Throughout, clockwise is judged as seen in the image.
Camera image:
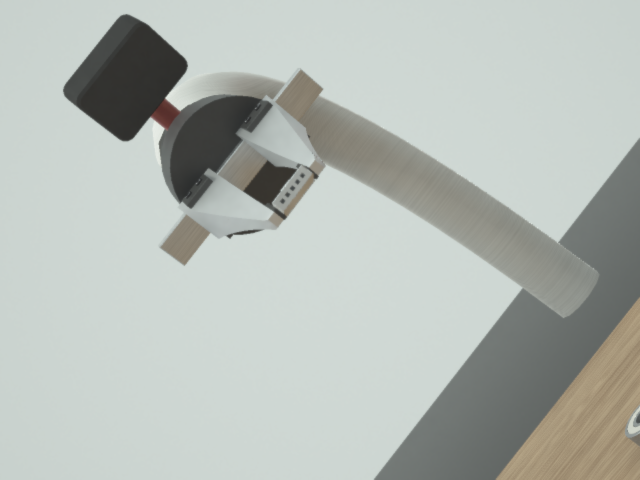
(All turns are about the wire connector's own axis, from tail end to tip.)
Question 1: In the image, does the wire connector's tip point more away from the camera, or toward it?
toward
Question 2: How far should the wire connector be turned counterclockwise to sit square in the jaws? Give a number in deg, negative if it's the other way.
-0.7
